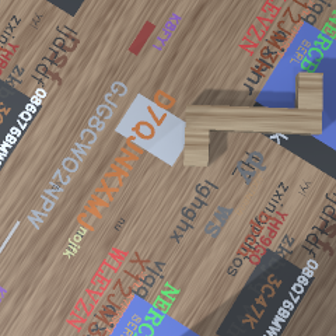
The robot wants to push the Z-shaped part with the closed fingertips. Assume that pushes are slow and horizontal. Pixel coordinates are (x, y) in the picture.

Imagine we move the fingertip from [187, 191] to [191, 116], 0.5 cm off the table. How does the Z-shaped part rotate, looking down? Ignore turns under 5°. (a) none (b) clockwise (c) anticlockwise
b
